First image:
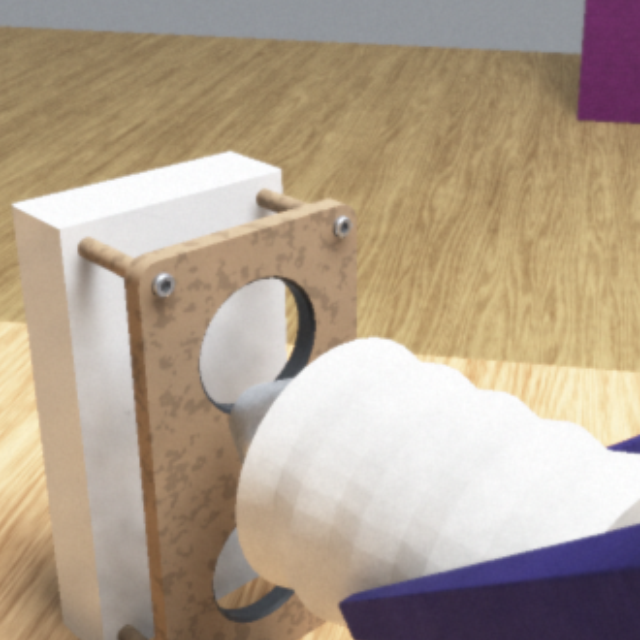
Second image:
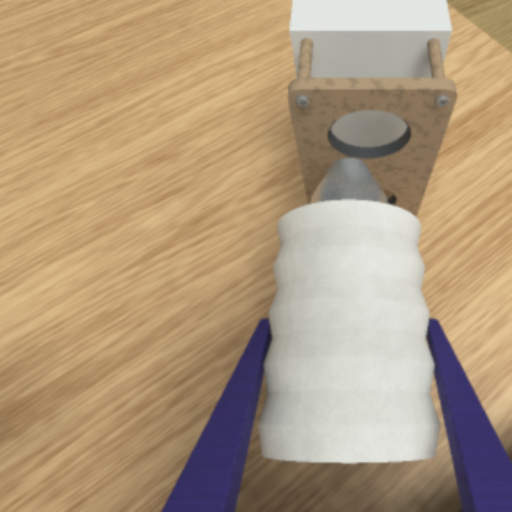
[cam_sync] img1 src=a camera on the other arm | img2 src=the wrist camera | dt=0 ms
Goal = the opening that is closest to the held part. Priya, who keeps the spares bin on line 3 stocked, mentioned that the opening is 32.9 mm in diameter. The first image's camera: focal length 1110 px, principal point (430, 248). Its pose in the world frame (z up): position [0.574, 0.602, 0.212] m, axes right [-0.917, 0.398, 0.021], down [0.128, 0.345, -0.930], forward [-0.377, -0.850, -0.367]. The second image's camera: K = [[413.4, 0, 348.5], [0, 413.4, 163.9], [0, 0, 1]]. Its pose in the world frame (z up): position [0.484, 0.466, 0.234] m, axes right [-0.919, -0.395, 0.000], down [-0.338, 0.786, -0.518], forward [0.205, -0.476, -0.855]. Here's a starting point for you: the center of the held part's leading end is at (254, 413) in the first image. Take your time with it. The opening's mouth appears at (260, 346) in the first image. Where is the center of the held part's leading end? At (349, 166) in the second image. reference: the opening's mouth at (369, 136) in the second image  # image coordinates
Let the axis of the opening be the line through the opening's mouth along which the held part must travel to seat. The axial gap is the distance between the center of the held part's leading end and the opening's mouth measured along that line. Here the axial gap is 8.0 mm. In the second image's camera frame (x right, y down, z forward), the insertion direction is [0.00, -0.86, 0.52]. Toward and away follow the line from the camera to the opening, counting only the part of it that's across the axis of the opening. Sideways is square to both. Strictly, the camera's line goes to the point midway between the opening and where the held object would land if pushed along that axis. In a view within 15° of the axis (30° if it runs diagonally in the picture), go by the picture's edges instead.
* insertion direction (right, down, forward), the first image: [-0.73, -0.27, 0.63]
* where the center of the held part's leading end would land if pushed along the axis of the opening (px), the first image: (233, 401)
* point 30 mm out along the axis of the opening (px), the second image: (371, 201)
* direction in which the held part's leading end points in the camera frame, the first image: [-0.73, -0.27, 0.63]
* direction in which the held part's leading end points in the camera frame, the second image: [0.00, -0.86, 0.52]
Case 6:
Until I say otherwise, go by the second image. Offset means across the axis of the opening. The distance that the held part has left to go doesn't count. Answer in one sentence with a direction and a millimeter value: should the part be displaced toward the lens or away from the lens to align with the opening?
It should be displaced 11 mm toward the lens.
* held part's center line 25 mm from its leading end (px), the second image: (349, 220)
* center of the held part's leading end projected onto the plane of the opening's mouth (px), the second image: (349, 151)
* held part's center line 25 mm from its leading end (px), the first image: (327, 455)
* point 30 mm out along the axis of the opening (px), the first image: (346, 390)
